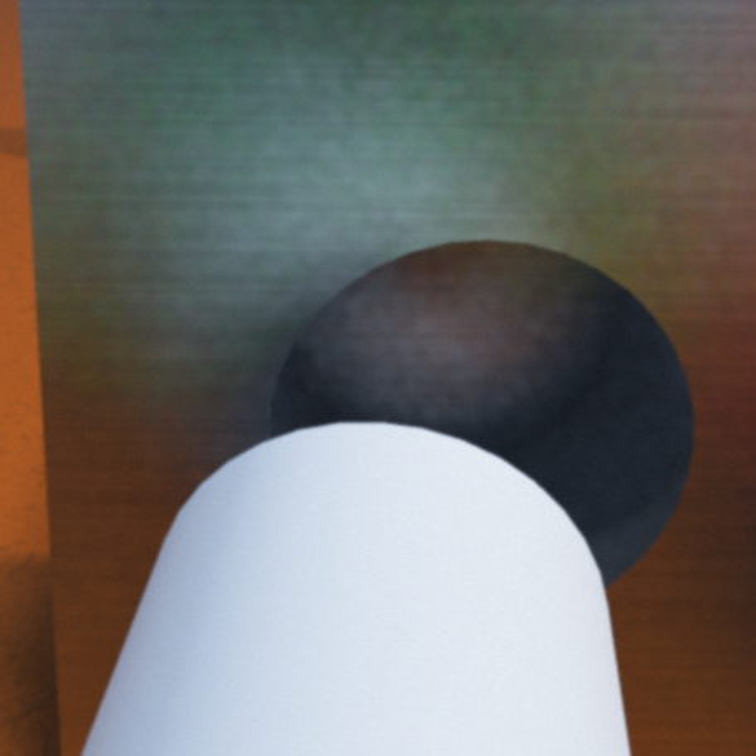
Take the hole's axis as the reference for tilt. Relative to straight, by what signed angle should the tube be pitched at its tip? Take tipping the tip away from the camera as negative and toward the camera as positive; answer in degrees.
-4°
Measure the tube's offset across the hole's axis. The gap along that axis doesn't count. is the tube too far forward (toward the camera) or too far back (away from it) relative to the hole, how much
too far back, 4.6 mm
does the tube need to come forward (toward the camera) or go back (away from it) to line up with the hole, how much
forward, 4.6 mm
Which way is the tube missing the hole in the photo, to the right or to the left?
It's missing it to the left.
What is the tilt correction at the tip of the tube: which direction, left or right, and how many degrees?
Left, 6°
